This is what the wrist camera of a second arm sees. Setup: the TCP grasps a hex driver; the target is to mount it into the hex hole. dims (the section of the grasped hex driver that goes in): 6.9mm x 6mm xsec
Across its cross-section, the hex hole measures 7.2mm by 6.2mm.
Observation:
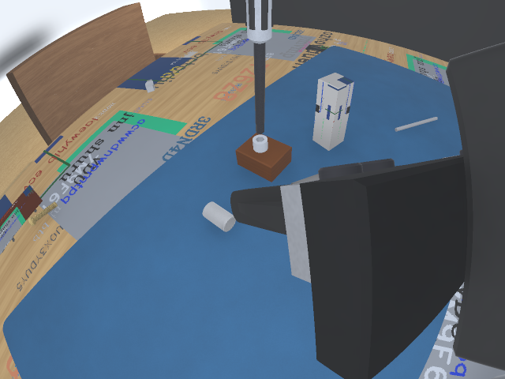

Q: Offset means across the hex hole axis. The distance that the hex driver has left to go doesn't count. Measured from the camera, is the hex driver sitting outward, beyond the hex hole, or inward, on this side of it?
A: Inward
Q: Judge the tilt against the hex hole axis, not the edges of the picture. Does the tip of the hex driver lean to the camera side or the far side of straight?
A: It leans to the far side, by 8°.
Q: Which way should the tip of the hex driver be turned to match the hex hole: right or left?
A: Right
